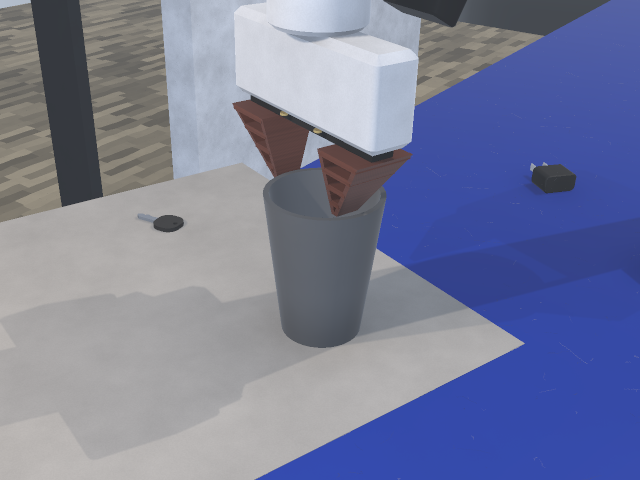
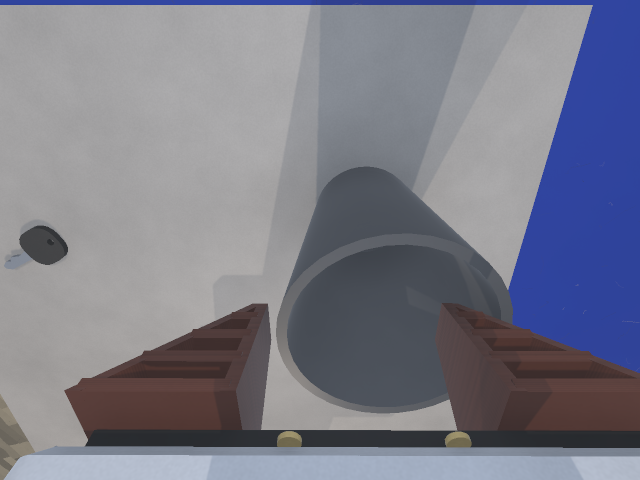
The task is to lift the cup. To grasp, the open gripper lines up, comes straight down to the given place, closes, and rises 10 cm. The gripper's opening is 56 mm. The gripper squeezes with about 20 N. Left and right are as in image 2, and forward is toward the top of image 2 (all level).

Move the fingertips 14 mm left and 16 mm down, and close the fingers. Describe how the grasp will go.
It's held firmly, and lifts cleanly.

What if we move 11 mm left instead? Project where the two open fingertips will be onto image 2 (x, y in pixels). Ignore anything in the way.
(237, 321) and (405, 321)

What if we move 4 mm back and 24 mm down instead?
(278, 289) and (419, 289)

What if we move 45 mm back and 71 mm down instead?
(290, 298) and (391, 298)

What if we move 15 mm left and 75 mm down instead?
(259, 223) and (369, 223)
